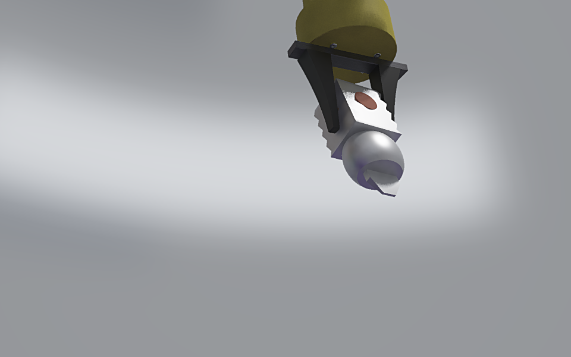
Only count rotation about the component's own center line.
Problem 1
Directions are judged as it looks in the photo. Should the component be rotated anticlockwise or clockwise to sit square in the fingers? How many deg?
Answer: anticlockwise, 6°
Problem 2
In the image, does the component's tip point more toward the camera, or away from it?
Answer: toward
